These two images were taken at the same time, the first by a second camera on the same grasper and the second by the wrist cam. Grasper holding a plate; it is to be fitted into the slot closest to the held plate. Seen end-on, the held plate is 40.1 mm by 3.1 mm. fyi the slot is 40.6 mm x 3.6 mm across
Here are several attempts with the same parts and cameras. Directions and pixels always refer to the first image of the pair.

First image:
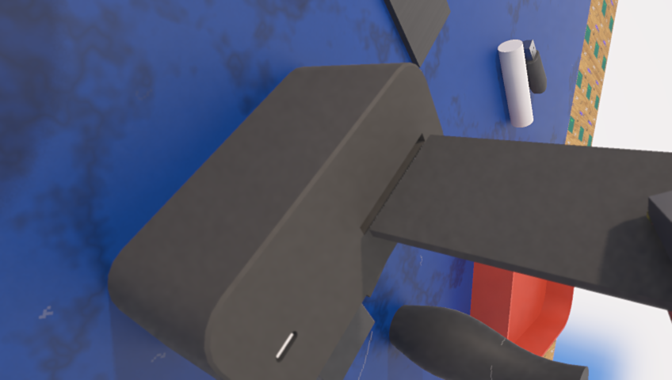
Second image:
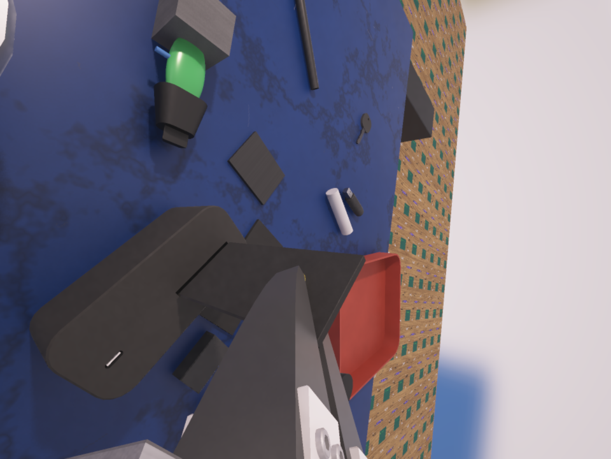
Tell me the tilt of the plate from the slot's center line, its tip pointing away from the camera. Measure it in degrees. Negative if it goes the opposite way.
0.0

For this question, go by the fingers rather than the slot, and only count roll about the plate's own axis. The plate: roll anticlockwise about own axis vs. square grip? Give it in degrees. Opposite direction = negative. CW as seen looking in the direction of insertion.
0.0

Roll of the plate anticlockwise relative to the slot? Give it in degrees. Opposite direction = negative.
0.0

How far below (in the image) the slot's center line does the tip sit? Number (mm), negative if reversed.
0

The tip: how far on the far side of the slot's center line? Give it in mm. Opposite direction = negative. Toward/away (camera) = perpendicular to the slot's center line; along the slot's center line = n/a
0
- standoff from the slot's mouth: 3 mm

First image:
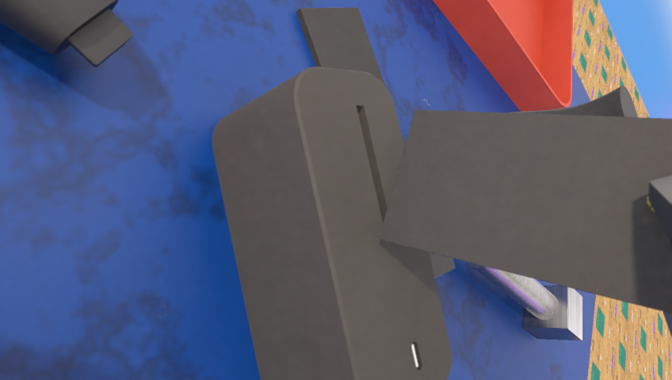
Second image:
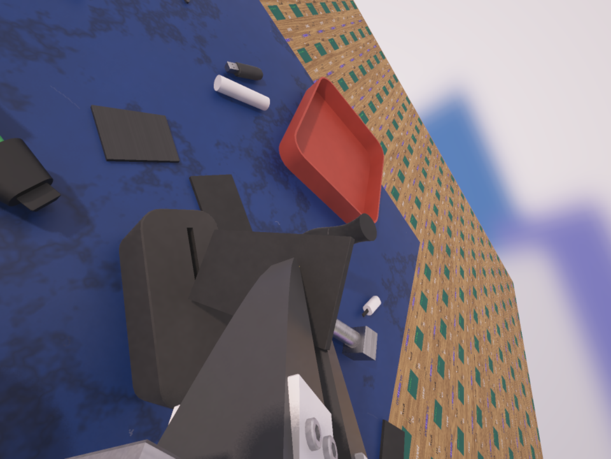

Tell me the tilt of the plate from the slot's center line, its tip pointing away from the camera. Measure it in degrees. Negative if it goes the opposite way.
-1.9

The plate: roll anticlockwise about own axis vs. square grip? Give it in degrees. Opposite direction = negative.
27.6

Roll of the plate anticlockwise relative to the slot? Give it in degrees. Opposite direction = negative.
-22.5

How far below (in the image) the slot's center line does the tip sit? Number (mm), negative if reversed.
4

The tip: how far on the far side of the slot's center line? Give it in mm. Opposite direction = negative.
1
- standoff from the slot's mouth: 8 mm

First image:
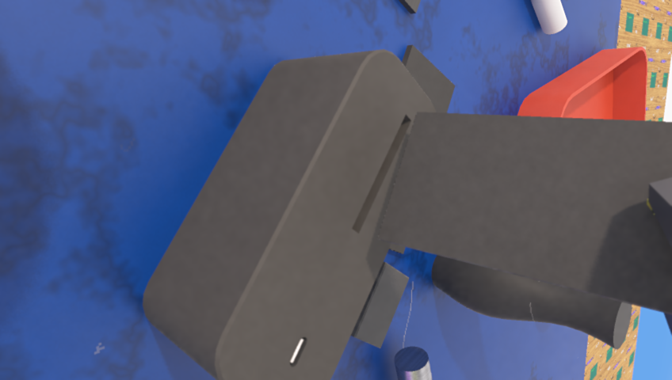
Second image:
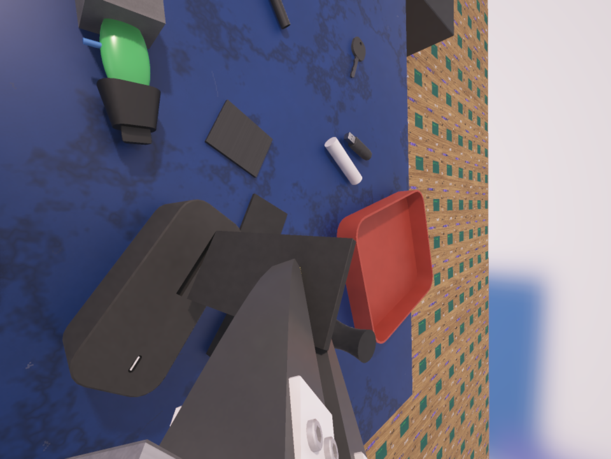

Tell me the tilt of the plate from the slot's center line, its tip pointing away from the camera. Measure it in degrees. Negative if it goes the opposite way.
-6.4

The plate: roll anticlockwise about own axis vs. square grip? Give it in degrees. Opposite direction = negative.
24.6

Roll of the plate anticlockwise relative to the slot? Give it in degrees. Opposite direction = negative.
8.6

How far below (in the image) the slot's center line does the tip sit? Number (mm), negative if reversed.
0

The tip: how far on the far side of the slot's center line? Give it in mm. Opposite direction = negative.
0
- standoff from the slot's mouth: 7 mm

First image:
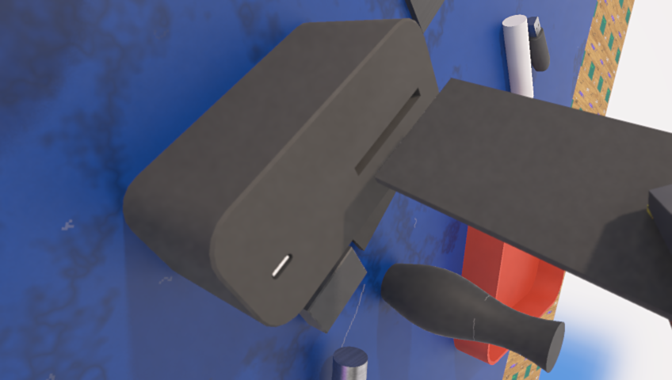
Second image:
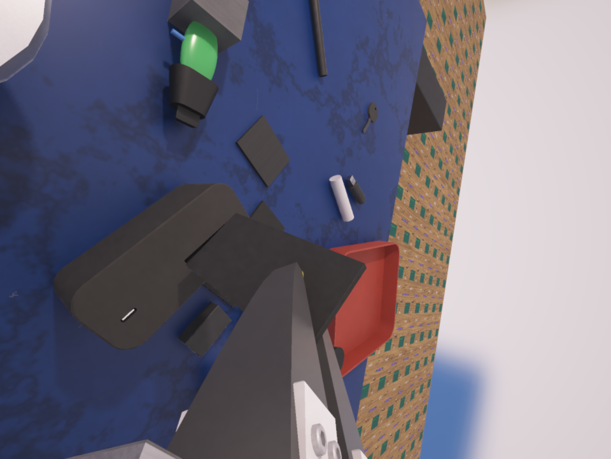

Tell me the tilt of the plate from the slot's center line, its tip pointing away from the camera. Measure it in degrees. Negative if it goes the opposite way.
1.7

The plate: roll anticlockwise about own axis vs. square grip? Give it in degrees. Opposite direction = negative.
8.2

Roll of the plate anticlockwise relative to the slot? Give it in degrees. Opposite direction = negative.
9.0

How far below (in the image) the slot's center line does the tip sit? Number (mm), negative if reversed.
-1

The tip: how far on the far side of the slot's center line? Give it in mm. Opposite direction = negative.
-7
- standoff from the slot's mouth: 14 mm

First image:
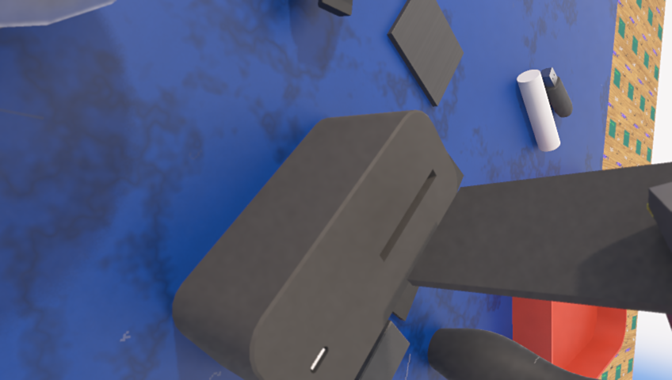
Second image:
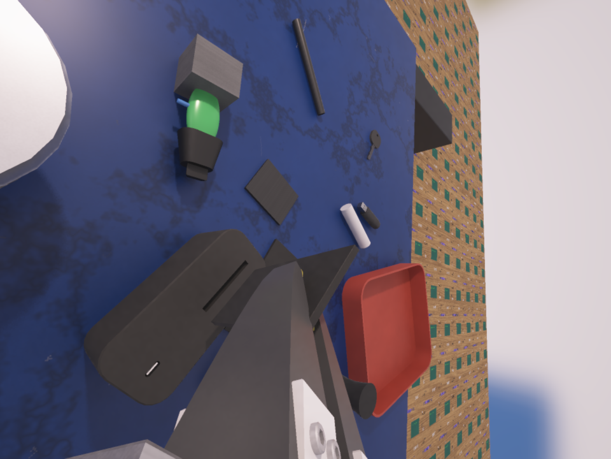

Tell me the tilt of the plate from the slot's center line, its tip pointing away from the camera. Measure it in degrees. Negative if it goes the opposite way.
10.2

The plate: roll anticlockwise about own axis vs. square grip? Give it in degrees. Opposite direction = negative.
0.2

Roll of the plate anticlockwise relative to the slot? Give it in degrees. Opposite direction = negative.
0.0

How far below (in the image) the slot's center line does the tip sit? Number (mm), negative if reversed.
6
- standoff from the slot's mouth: 12 mm
